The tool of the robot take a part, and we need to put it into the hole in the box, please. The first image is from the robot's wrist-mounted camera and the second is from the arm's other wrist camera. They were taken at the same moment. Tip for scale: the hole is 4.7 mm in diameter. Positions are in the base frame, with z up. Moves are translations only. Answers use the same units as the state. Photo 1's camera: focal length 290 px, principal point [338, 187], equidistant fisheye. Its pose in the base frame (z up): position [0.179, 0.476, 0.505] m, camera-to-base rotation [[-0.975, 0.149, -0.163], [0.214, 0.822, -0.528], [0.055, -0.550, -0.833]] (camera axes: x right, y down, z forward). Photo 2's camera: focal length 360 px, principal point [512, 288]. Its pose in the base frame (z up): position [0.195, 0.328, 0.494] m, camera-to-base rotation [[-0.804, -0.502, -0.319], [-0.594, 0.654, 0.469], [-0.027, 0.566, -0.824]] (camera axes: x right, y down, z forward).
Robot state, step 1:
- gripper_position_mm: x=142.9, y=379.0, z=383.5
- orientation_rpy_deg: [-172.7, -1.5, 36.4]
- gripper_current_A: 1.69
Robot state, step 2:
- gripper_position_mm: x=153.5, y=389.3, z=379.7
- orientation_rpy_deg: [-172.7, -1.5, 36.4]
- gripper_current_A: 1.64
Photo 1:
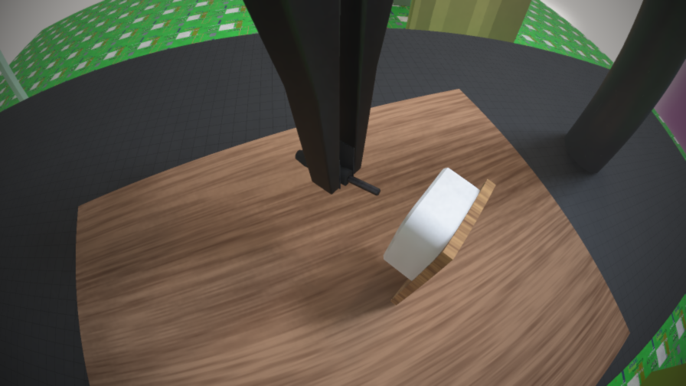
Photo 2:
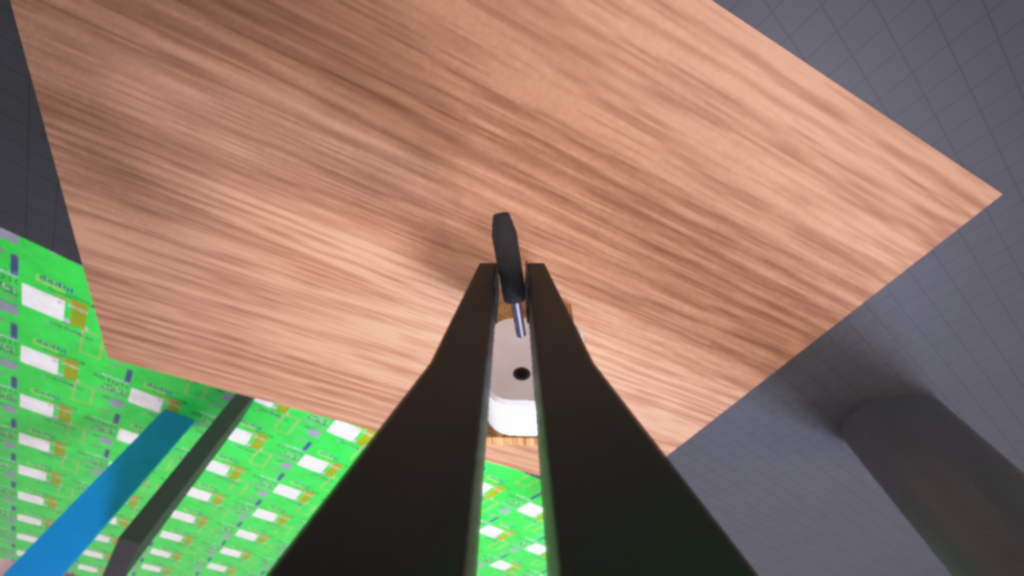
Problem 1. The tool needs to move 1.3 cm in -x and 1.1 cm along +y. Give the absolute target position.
x=140.5, y=400.3, z=379.7

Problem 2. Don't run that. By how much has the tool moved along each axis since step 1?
x=10.6, y=10.3, z=-3.8

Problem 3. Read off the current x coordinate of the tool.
153.5
